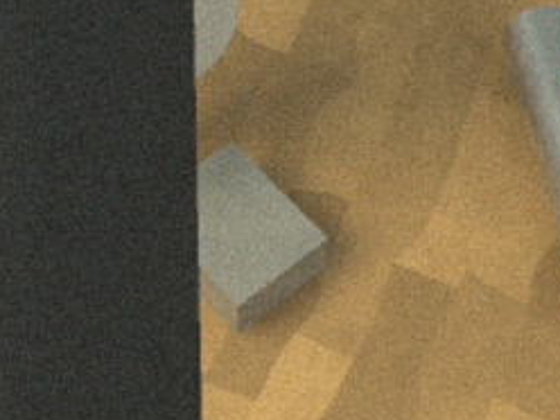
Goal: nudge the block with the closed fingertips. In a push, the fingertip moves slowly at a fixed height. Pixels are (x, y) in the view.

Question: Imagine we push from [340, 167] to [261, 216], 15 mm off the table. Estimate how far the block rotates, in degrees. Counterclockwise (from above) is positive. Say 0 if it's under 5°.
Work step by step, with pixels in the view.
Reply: In the view, it goes mostly left.
The center of mass is at [234, 237].
The push's line passes through the center of mass.
Pushing left, through the center of mass, slides it with almost no turn.
Answer: 0
